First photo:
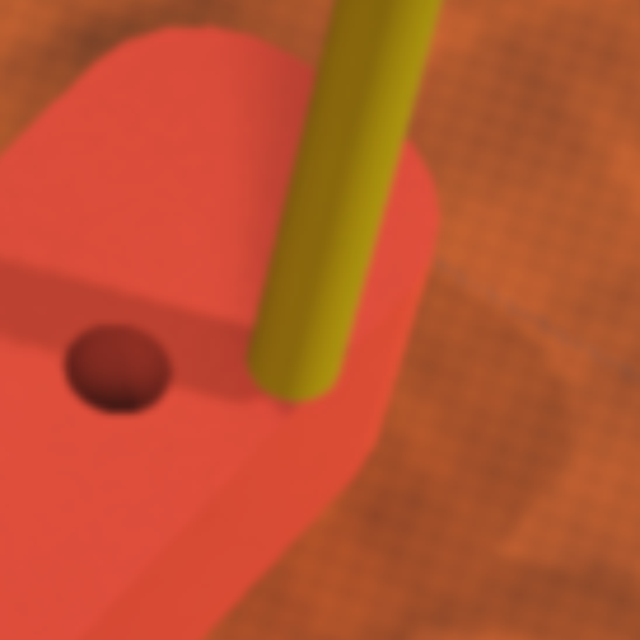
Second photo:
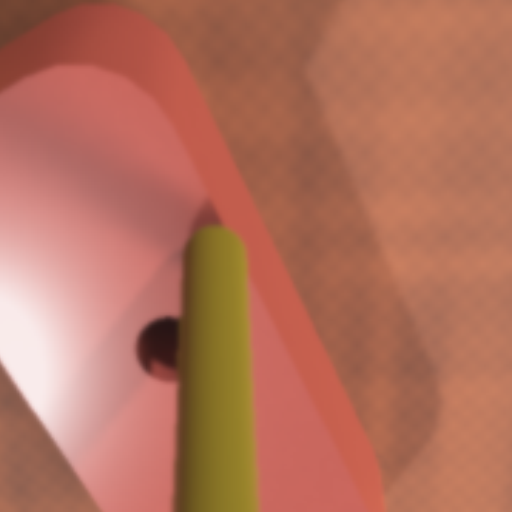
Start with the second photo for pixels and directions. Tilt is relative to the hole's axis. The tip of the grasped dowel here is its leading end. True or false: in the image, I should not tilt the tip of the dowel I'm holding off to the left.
True
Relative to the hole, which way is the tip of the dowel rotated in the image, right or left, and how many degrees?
Left, 2 degrees
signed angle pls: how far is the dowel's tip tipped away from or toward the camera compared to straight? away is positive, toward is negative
-2°
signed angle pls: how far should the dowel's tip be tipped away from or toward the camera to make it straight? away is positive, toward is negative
+2°
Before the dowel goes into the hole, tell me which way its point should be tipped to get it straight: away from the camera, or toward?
Away
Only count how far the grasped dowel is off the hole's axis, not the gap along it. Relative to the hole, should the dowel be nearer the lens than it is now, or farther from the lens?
Farther
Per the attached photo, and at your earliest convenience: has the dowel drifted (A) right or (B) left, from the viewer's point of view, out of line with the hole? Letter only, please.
A
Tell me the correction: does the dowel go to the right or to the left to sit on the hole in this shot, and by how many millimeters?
To the left, 3 millimeters
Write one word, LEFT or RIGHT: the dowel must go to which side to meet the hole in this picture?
LEFT
